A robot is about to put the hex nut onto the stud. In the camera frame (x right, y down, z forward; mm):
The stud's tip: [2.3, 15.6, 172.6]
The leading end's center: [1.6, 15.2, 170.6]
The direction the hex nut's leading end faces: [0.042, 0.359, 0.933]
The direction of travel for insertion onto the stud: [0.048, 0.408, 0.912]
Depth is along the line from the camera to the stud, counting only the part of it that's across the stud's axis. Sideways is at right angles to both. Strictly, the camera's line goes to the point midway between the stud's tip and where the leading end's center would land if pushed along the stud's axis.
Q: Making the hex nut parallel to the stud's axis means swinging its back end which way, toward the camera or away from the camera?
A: Away

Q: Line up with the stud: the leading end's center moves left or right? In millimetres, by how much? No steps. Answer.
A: Right, 0.6 mm

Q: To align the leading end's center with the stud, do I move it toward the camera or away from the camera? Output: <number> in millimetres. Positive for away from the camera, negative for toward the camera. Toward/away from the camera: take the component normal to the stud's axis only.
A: 0.4
